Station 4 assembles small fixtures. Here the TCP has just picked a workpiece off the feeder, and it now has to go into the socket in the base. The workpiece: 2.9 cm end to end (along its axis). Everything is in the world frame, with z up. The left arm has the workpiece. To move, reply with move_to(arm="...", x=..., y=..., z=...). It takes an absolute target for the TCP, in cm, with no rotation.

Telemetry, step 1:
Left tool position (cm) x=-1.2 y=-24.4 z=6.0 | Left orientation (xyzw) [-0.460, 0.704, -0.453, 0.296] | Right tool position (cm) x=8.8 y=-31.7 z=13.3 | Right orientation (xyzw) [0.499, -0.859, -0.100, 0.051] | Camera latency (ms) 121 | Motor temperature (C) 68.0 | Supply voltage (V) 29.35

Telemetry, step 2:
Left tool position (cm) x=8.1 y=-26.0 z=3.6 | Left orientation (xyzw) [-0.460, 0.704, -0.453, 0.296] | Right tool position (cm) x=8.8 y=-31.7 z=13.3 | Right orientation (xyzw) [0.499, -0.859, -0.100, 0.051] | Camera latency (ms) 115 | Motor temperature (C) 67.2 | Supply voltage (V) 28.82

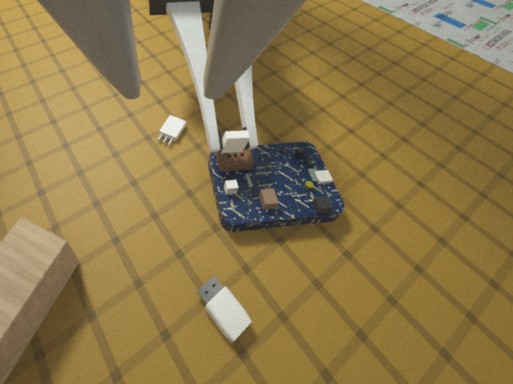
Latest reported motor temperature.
67.2 C

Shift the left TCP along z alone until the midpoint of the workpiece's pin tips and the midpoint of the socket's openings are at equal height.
move_to(arm="left", x=8.1, y=-26.0, z=3.4)
